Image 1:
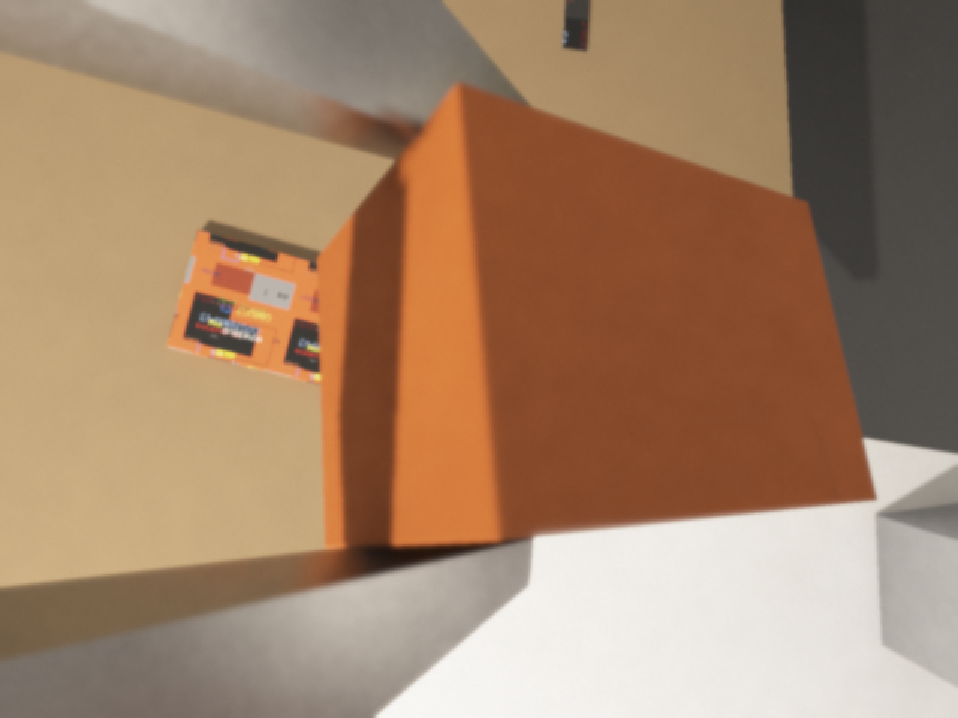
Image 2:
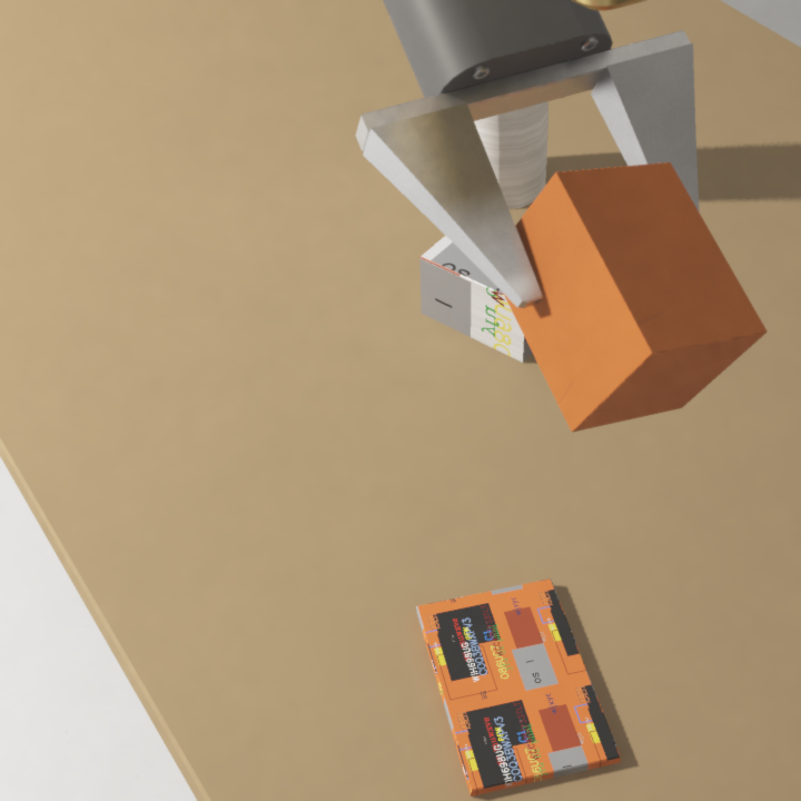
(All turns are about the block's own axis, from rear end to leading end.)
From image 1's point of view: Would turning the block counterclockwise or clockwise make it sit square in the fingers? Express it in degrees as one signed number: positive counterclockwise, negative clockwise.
-17
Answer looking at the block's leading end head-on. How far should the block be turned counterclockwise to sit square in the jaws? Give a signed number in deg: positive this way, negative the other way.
17
